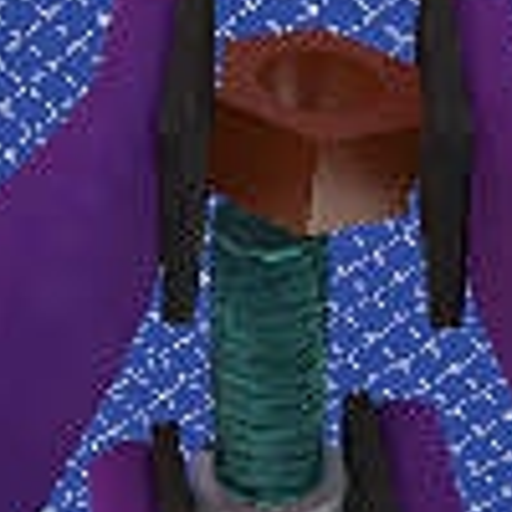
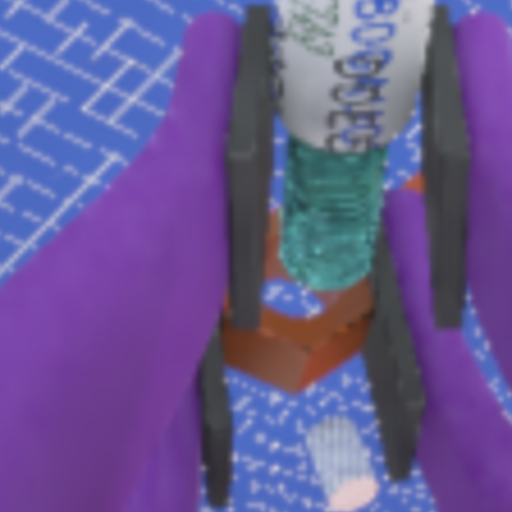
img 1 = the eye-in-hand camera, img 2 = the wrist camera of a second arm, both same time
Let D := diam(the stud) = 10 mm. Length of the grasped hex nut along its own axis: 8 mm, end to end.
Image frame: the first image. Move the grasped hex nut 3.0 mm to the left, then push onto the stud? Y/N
No. Tilt the grasped hex nut's rear end 7.6 degrees to the left, pivoting on its leading end. Then make that move, and slide it straight on.
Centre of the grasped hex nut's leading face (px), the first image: (306, 173)
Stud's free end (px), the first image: (269, 217)
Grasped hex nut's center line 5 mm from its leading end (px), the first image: (315, 119)
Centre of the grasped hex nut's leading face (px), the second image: (295, 274)
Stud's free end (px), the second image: (326, 252)
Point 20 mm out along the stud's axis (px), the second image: (315, 354)
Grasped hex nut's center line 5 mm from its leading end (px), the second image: (287, 301)
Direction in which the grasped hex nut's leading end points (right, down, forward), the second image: [0.20, -0.72, -0.66]
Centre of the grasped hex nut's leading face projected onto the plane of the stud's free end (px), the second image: (297, 252)
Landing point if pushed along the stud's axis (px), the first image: (306, 216)
